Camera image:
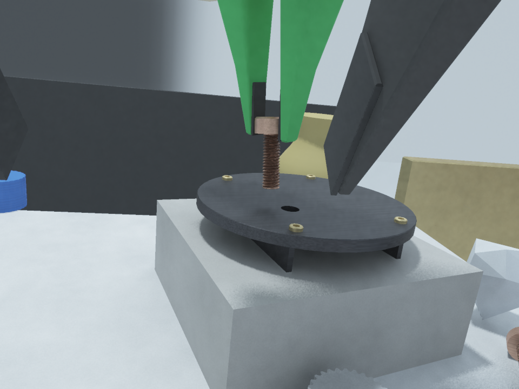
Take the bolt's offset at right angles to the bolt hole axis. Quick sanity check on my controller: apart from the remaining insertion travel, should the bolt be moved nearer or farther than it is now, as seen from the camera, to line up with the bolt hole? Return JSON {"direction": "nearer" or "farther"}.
{"direction": "nearer"}
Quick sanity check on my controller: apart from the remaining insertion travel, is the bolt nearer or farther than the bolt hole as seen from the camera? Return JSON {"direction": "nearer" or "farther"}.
{"direction": "farther"}
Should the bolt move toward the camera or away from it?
toward
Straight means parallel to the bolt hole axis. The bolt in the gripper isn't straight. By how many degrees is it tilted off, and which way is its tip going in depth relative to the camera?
5°, tip toward the camera
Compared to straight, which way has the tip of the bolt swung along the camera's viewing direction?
Toward the camera
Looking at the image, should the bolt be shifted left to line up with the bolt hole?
No
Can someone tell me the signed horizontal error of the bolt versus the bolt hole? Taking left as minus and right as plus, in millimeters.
-12.0 mm
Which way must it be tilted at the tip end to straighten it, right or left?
left
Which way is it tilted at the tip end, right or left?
right
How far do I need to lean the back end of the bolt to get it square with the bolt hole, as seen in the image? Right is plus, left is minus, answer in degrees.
5°
